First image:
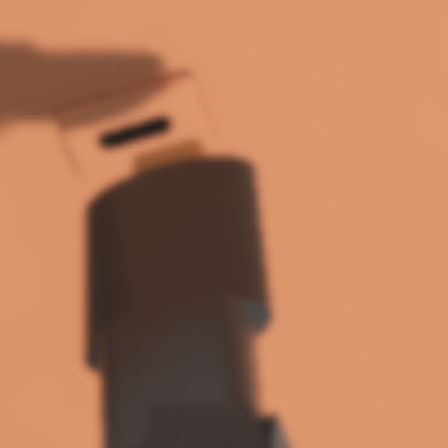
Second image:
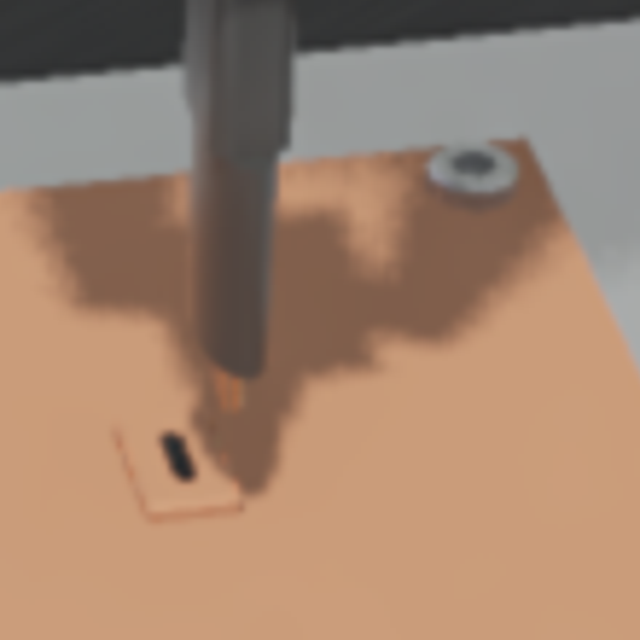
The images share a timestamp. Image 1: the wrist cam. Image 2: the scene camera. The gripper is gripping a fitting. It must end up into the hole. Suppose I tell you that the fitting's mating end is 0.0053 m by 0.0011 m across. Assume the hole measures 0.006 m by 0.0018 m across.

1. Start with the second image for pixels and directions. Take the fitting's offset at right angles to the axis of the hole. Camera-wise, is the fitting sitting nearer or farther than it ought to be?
nearer
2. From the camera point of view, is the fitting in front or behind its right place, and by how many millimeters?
In front, 2.4 mm
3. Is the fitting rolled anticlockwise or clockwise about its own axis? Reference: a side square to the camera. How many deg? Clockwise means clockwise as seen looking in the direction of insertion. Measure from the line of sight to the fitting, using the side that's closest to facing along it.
Hard to tell from this view: probably between 1 deg clockwise and 30 deg anticlockwise. I'd look again from closer, or from another side.
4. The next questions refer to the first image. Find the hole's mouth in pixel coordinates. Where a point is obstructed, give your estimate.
[135, 132]
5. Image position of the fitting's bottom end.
[167, 151]
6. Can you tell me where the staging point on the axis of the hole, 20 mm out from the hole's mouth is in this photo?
[140, 293]
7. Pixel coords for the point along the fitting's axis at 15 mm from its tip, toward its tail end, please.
[174, 276]
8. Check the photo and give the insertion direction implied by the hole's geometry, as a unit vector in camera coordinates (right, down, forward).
[0.00, -0.60, 0.80]
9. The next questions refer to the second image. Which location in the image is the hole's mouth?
[178, 456]
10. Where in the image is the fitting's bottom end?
[225, 390]
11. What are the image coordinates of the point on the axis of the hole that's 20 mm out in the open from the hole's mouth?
[187, 210]
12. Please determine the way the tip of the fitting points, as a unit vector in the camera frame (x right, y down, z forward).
[0.00, 0.82, 0.58]
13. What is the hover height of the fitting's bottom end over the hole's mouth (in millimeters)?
7.3
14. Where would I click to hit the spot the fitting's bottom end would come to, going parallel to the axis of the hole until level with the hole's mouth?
[221, 479]
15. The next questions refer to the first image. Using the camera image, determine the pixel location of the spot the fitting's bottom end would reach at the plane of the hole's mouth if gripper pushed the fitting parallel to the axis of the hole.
[164, 97]
